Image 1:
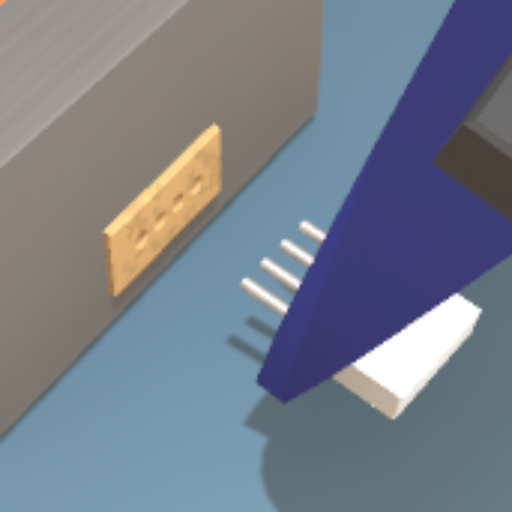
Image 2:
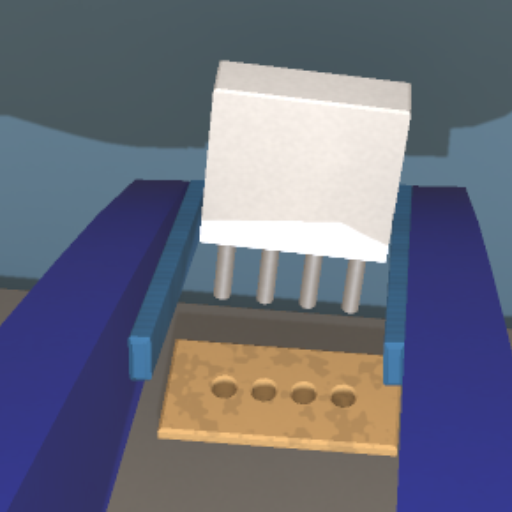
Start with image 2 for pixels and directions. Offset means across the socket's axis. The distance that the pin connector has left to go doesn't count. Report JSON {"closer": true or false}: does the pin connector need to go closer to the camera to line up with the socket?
{"closer": false}

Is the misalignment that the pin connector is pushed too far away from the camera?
No

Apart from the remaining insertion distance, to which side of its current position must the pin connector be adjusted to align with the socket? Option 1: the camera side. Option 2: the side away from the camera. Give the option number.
2

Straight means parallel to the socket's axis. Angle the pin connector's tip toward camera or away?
away

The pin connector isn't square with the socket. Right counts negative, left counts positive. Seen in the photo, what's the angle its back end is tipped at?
-4°

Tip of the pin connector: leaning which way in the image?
Left
